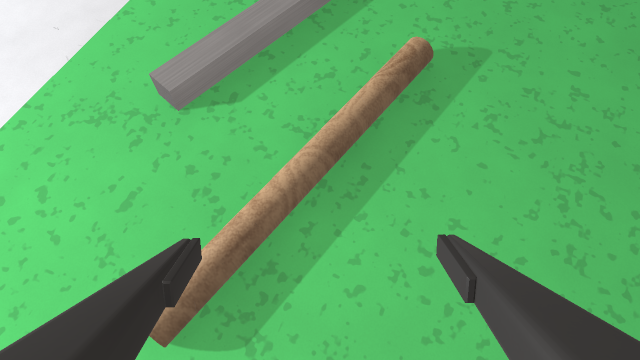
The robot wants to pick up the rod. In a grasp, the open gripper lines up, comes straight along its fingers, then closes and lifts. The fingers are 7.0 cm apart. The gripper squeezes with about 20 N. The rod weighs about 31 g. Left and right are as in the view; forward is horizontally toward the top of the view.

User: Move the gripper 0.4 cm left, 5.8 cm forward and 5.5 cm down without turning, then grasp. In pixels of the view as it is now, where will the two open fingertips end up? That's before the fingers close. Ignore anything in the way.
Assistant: (238, 172) and (386, 170)

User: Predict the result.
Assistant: It slips out of the fingers as they lift.

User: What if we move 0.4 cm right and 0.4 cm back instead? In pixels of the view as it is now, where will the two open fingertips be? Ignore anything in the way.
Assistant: (212, 262) and (451, 258)

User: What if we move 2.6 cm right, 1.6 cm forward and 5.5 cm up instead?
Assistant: (275, 77) and (615, 73)
